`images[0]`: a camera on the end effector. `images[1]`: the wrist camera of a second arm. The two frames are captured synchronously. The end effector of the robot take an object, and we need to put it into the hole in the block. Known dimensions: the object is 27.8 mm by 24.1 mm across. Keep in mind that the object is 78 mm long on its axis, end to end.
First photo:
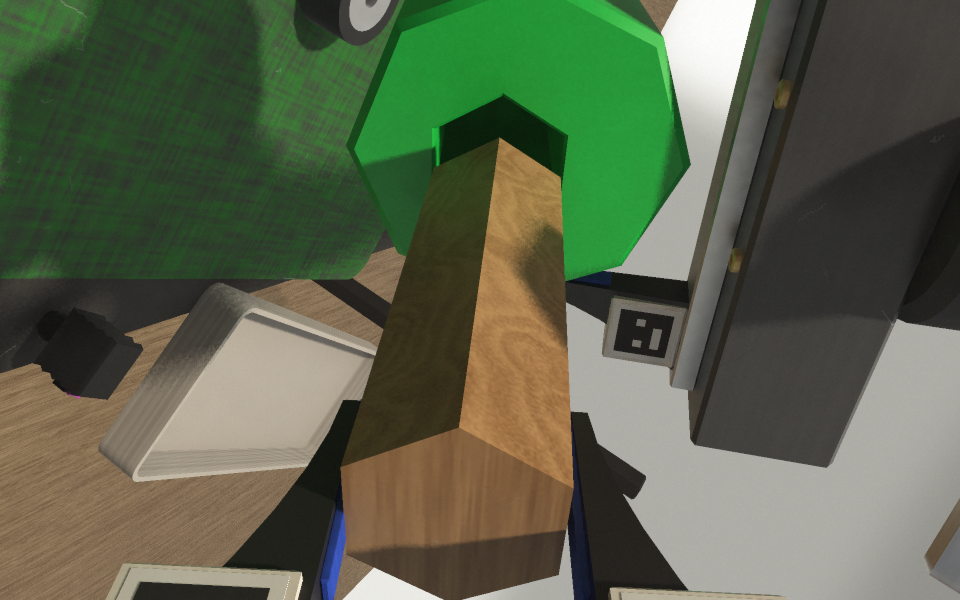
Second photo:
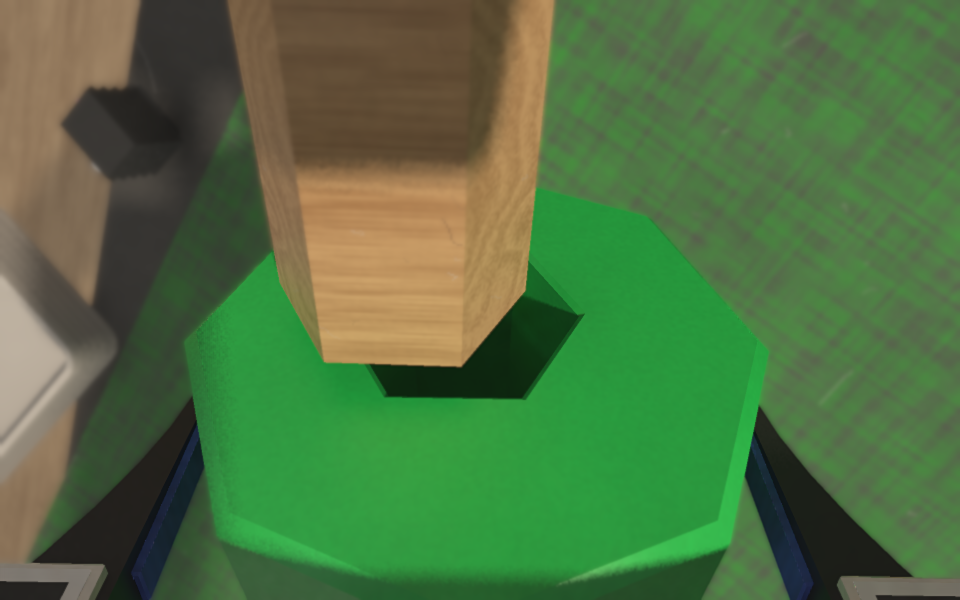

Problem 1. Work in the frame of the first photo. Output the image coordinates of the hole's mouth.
(497, 167)
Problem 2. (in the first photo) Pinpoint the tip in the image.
(494, 205)
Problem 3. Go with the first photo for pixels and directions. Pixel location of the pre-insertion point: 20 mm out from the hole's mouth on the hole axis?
(497, 216)
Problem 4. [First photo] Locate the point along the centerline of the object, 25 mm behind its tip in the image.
(486, 271)
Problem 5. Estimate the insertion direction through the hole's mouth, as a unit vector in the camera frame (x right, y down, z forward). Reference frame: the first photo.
[0.02, -0.56, 0.83]
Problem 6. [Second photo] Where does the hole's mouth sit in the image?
(458, 310)
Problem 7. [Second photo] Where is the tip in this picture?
(402, 286)
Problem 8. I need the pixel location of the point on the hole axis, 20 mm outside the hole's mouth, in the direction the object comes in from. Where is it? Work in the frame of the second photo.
(457, 168)
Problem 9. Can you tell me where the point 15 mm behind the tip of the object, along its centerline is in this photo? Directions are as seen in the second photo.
(397, 173)
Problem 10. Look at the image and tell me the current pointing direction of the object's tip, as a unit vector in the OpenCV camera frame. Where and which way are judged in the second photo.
[-0.04, 0.74, 0.67]
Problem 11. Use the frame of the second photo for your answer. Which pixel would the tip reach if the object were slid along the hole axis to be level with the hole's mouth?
(404, 309)
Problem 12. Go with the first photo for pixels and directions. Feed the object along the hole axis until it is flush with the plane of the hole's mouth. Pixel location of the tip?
(494, 197)
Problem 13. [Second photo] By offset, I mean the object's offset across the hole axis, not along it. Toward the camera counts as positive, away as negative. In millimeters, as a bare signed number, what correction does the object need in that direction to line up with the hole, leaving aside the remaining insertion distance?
0.7
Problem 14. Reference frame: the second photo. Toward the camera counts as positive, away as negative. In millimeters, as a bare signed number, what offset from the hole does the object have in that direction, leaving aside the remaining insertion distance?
-0.7
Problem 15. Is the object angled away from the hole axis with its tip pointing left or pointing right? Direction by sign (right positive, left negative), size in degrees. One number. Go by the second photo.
-1
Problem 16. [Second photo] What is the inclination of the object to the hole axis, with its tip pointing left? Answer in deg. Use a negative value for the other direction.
1
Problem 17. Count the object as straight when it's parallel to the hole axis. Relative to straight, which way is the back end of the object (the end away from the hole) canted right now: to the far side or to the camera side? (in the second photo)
Far side
